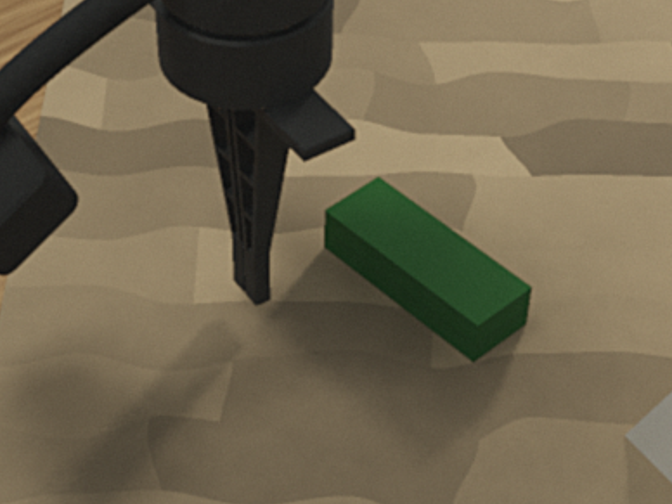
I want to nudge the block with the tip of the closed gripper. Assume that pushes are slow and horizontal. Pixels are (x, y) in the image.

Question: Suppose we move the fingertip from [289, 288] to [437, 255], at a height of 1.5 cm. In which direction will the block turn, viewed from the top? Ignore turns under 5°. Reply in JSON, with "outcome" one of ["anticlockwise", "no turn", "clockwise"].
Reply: {"outcome": "clockwise"}
